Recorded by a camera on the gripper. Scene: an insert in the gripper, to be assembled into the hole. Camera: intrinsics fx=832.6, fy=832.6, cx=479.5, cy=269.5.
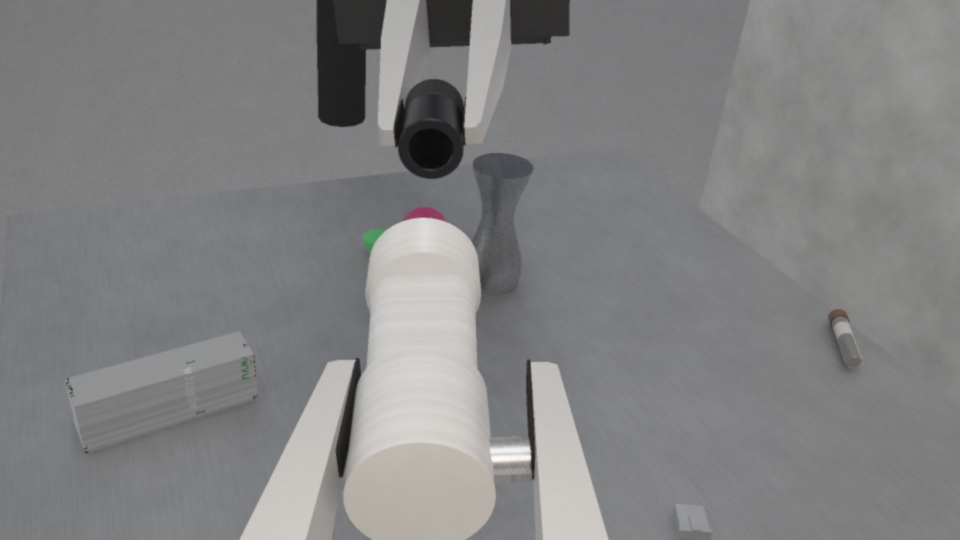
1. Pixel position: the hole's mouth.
(430, 150)
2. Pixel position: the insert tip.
(424, 226)
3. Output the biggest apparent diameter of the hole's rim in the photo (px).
43
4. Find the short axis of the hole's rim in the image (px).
40
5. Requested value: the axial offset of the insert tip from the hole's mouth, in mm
39
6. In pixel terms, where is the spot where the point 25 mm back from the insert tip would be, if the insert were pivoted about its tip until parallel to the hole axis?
(419, 285)
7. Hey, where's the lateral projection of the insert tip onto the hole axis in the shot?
(424, 220)
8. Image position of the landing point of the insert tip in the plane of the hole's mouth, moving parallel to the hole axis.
(430, 155)
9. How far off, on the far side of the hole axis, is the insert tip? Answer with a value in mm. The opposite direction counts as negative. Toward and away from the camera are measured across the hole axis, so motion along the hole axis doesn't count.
1
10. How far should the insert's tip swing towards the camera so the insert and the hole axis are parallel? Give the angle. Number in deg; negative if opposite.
1
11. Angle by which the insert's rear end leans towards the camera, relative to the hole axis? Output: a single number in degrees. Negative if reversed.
1
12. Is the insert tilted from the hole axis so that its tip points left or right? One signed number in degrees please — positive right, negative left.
-2
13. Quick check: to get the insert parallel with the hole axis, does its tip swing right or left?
right
